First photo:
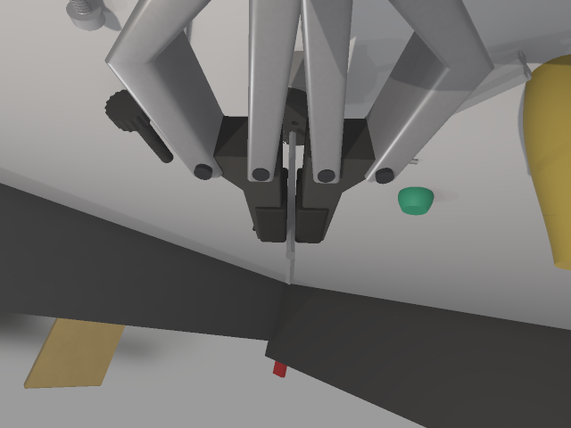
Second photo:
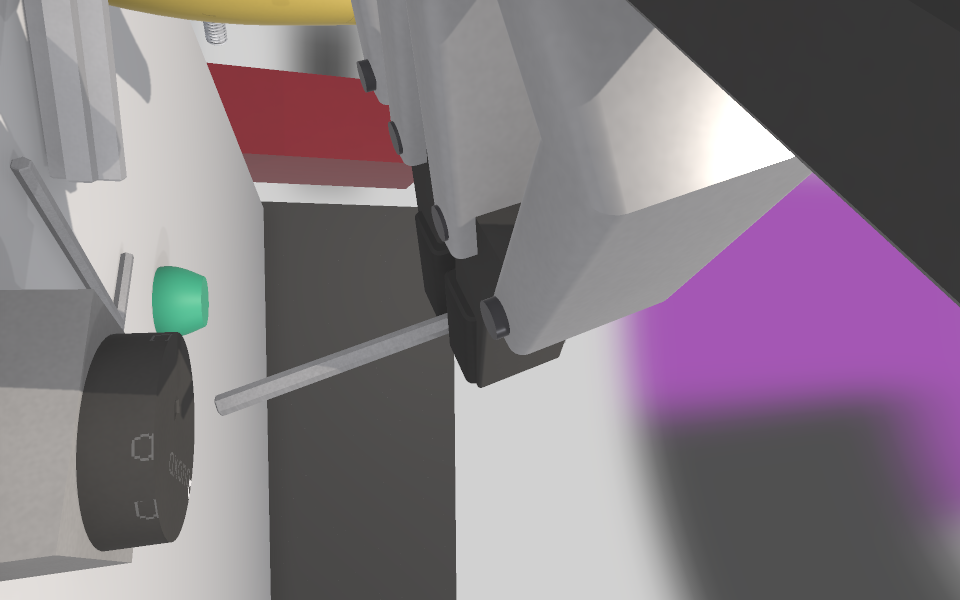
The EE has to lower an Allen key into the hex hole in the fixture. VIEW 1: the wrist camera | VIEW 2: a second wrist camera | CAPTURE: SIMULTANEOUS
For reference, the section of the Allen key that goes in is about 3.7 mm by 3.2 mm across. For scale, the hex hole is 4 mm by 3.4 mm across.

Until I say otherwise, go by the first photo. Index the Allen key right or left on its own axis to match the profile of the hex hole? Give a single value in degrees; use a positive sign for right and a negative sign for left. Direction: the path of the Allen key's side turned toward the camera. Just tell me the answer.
-12
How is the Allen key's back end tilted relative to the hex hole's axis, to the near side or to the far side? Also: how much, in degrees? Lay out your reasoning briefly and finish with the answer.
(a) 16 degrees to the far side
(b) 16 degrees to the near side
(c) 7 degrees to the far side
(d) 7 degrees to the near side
If it were straight, the Allen key would be seen about 55° from end-on
It's seen about 39° from end-on
Its back end leans 55 - 39 = 16° to the near side, so its tip points to the far side
Answer: b
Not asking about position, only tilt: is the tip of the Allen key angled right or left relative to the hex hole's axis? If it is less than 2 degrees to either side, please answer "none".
Left
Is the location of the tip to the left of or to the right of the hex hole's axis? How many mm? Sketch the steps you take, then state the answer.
Tip at (292, 133), hex hole at (295, 123)
Gap along the axis ≈ 6.2 mm
Pushed straight in, it lands at (295, 123)
Its miss has a component of 0.0 px right
Scale that way ≈ 1.96 px/mm
Offset = 0.0 / 1.96 = 0.0 mm
Answer: 0.0 mm
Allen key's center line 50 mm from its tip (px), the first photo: (291, 216)
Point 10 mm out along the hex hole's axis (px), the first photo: (290, 140)
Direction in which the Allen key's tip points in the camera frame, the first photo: [0.03, -0.83, 0.56]
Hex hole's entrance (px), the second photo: (176, 409)
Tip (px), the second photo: (218, 406)
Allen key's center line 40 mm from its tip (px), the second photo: (440, 325)
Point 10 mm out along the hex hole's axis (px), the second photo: (242, 404)
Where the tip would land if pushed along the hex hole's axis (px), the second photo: (176, 409)
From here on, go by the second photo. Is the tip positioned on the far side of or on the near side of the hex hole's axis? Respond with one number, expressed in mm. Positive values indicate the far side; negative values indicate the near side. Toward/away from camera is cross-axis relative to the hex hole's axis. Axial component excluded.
0.0
